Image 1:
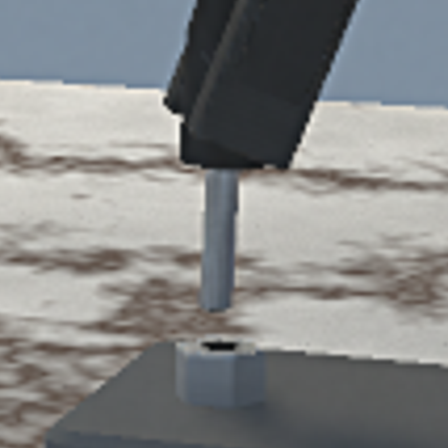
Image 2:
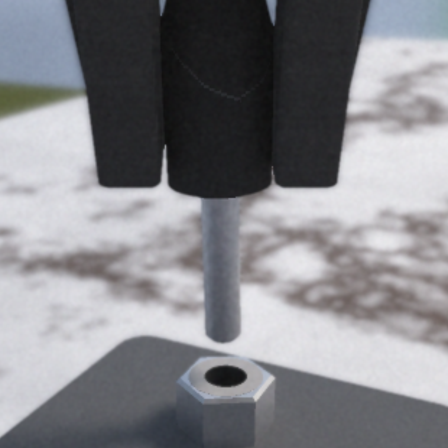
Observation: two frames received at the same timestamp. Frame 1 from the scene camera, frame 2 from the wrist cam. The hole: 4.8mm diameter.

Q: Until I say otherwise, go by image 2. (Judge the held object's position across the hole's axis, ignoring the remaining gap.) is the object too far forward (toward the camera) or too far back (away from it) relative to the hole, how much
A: too far back, 0.8 mm
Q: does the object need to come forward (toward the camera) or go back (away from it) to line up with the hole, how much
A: forward, 0.8 mm
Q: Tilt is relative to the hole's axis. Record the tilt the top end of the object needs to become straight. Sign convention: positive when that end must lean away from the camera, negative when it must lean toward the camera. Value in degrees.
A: 1.8°
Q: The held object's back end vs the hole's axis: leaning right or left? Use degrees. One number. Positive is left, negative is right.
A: 1.3
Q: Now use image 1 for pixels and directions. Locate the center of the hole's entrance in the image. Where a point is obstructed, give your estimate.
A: x=220, y=346
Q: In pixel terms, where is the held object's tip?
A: x=215, y=310
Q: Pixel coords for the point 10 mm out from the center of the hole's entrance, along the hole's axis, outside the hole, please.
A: x=222, y=263
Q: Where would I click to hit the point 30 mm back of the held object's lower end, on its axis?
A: x=229, y=61
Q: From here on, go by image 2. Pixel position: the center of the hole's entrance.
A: x=225, y=376
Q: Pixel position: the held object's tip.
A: x=223, y=337
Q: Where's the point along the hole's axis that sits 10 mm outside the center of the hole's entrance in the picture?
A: x=226, y=294
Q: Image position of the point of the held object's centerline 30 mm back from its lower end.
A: x=217, y=59
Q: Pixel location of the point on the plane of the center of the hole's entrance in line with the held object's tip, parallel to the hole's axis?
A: x=223, y=372
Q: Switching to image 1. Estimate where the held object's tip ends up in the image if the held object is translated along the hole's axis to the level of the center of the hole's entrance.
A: x=214, y=347
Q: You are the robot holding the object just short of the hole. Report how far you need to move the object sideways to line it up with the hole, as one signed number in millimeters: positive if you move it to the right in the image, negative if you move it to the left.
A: +0.7 mm
